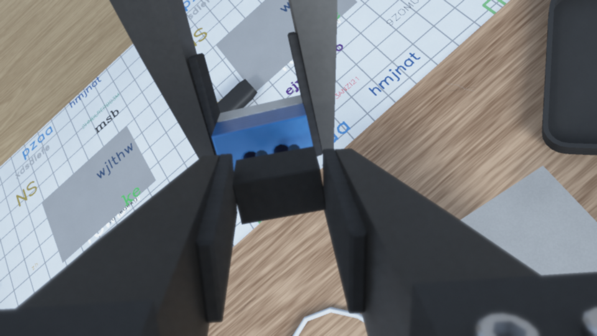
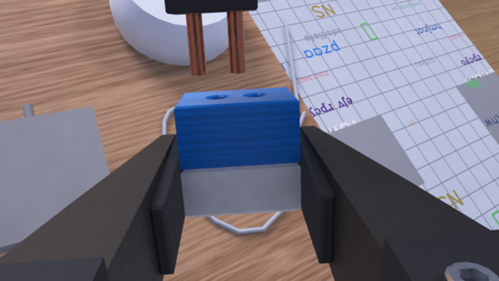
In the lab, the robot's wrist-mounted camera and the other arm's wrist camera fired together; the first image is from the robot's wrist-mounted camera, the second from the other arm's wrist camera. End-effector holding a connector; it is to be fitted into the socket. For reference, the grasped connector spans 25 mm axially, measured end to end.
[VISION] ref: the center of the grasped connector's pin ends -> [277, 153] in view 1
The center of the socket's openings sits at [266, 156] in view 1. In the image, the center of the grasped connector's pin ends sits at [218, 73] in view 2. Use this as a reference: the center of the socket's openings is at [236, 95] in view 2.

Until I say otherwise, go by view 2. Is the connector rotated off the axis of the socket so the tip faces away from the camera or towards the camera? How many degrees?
0°

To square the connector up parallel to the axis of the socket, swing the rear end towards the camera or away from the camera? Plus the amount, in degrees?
0°

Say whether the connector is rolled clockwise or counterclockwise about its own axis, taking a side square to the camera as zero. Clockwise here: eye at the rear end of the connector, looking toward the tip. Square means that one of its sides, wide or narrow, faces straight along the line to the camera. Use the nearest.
clockwise

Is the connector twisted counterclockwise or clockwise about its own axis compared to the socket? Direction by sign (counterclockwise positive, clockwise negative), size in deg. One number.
-3

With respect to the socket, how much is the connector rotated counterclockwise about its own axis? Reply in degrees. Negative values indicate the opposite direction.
-3

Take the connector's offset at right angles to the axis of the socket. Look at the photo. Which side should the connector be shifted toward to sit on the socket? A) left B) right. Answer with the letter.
B

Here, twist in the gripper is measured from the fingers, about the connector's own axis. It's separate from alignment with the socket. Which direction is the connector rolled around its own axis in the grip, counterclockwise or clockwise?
counterclockwise

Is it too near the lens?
Yes

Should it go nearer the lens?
No
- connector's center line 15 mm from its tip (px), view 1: [279, 177]
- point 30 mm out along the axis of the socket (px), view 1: [265, 209]
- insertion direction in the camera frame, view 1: [-0.06, -0.37, 0.93]
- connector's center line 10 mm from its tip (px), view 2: [214, 22]
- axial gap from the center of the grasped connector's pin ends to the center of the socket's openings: 5.1 mm
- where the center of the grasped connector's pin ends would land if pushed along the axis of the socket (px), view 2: [220, 98]
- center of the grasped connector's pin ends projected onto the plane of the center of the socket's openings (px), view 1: [277, 146]
